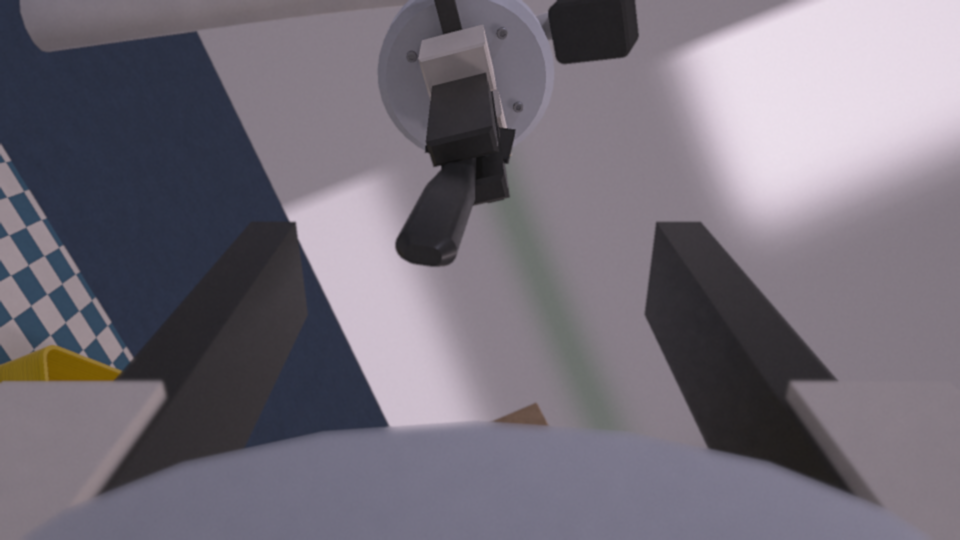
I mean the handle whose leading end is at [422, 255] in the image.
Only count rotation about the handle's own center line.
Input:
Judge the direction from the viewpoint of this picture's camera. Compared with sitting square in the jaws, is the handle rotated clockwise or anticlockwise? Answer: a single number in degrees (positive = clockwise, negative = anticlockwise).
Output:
19
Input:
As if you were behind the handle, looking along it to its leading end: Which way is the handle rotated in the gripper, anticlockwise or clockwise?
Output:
Anticlockwise
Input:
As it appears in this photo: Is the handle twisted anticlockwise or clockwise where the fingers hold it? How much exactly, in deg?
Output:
Clockwise, 19 deg
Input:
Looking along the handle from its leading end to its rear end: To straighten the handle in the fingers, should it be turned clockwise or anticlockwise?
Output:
Anticlockwise
